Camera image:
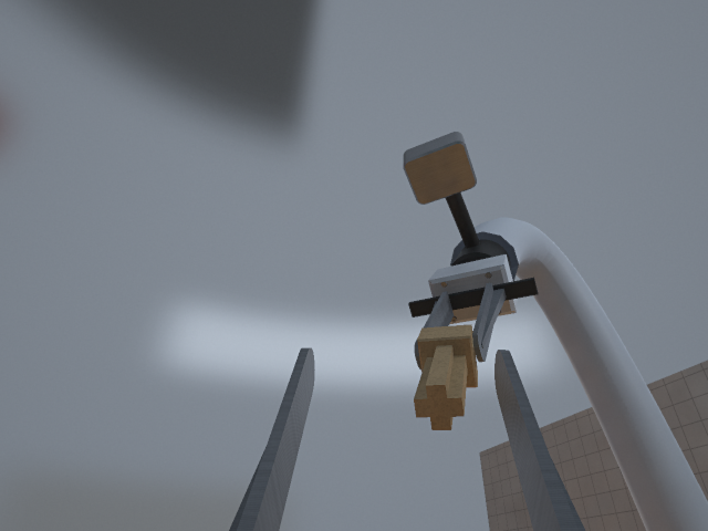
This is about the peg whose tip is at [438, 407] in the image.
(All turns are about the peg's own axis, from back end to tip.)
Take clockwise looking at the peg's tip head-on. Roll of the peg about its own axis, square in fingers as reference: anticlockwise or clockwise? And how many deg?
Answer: Clockwise, 7°
